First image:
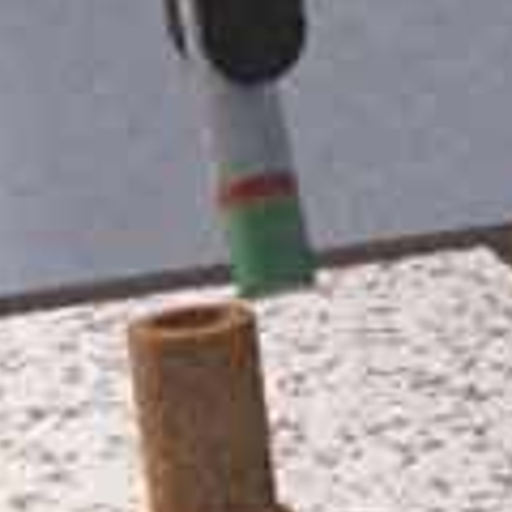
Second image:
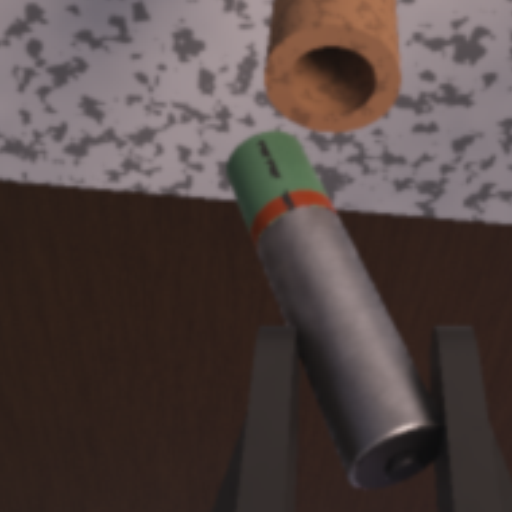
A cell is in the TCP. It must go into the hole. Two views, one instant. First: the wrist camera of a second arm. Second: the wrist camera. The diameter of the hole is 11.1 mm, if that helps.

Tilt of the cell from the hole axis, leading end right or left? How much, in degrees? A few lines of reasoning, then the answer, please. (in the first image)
Leading end at (278, 292)
20 mm back along its center line: (247, 142)
If it were straight, that would be at (260, 138)
The difference has a component of 11.6 px left
At about 7.84 px/mm, that's 11.6 / 7.84 = 1.5 mm
Its back end leans asin(1.5 / 20) = 4° that way, so its leading end points right
Answer: right, 4 deg
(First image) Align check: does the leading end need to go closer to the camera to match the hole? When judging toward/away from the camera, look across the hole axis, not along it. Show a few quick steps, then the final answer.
The first image: leading end at (278, 292), hole at (190, 319)
The second image: leading end at (264, 160), hole at (332, 81)
Let g be the gap along the axis, d the offset away from the first image's camera, and s the offset to the right in the first image
s ≈ 11.8 mm
In the first image it looks 1.9 mm out along the axis: 0.97 g + 0.24 d - 0.01 s = 1.9
In the second image it looks -8.7 mm across the axis (right is positive): 0.98 d - 0.18 s = -8.7
Solving: g = 3.7 mm, d = -6.7 mm
Answer: no
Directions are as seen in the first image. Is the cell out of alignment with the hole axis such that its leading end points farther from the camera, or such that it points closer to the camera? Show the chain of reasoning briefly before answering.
If it were straight, the cell would be seen about 76° from end-on
It's seen about 97° from end-on
Its back end leans 97 - 76 = 21° farther from the camera, so its leading end points closer to the camera
Answer: closer
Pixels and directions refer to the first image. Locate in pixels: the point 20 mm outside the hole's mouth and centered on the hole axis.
(170, 170)
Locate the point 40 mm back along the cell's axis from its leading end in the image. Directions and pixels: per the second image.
(384, 423)
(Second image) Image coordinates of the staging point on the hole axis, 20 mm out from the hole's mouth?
(329, 196)
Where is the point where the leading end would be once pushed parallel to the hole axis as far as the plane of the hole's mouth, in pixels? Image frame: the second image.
(266, 141)
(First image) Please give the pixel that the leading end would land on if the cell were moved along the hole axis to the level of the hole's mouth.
(282, 320)
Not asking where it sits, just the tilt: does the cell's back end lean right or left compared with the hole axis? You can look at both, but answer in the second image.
right
